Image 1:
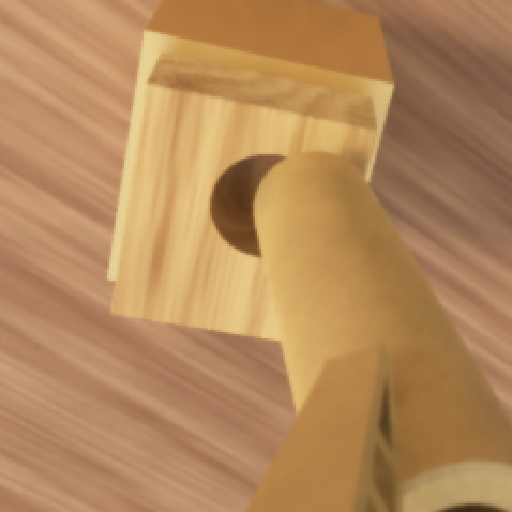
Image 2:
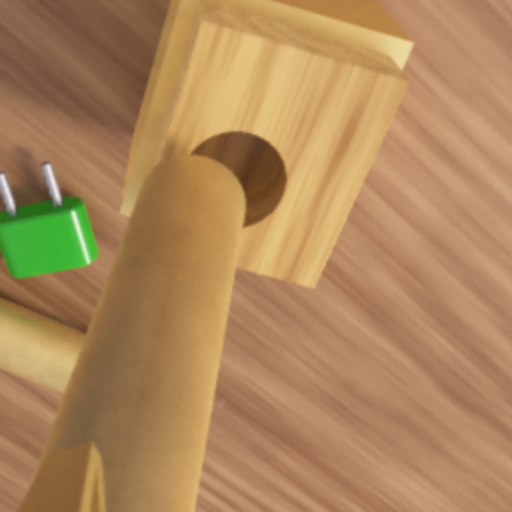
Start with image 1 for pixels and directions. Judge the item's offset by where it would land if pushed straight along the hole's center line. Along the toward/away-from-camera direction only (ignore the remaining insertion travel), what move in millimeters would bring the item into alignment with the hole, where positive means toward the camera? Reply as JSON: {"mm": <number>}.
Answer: {"mm": -4.1}
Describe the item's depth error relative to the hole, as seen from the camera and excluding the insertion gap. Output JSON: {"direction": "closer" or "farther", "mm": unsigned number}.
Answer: {"direction": "closer", "mm": 4.1}
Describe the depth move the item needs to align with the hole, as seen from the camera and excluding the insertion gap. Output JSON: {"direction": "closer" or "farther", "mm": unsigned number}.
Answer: {"direction": "farther", "mm": 4.1}
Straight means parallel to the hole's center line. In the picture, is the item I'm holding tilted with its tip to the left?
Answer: Yes
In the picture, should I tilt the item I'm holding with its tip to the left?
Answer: No
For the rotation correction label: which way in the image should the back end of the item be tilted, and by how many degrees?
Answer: Left, 7°
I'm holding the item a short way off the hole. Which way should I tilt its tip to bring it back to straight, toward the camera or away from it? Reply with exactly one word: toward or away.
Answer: toward
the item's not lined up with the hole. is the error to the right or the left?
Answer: to the right
